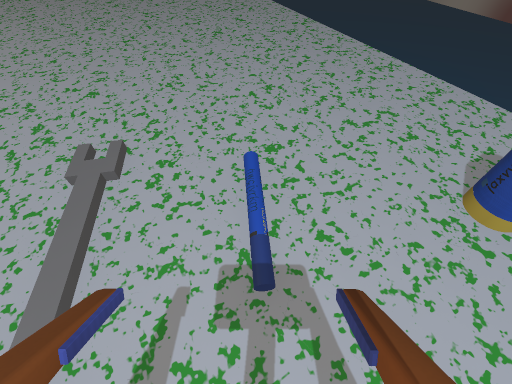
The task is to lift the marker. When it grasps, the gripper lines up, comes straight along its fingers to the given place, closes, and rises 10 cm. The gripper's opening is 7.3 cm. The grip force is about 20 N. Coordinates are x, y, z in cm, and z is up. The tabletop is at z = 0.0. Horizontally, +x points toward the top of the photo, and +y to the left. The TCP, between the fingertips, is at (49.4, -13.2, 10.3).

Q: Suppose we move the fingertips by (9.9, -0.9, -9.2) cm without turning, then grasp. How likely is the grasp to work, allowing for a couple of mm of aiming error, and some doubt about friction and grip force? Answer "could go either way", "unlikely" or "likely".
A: could go either way

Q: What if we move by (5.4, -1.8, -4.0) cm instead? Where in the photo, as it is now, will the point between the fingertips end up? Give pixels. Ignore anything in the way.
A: (271, 221)

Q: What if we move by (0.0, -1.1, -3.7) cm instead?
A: (260, 317)
